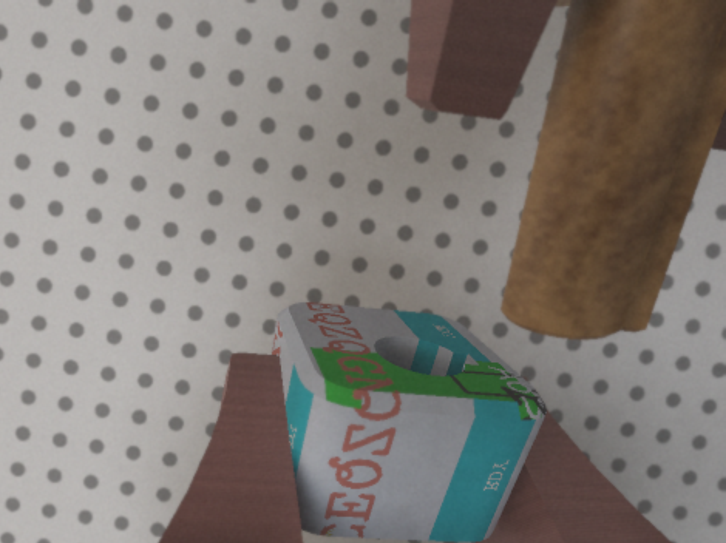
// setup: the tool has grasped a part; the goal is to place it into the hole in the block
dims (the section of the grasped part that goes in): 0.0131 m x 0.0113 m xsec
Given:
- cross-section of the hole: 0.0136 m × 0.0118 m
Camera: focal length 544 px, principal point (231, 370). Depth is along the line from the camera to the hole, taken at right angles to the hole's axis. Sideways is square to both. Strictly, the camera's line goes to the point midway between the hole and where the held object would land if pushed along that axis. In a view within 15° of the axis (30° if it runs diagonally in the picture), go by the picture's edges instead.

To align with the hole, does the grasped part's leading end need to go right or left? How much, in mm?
13.0 mm left
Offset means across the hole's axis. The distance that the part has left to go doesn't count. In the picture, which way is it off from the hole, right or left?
right
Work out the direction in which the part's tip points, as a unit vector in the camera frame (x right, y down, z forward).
[0.00, 0.90, 0.44]
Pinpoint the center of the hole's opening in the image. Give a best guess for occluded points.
(418, 354)
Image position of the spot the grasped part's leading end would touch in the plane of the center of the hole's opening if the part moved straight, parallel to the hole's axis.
(522, 404)
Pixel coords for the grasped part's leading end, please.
(557, 321)
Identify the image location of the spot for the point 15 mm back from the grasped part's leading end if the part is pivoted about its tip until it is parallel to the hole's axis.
(619, 174)
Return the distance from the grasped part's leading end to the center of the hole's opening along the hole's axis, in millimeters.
10.4
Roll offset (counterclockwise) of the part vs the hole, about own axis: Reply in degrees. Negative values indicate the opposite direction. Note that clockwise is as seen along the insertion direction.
-24
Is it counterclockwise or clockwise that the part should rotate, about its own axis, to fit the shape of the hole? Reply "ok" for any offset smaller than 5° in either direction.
counterclockwise
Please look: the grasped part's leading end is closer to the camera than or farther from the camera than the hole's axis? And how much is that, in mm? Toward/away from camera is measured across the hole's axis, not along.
5.6 mm closer
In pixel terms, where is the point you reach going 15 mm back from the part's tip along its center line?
(599, 172)
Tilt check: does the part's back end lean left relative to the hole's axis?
yes
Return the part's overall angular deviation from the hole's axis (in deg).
7
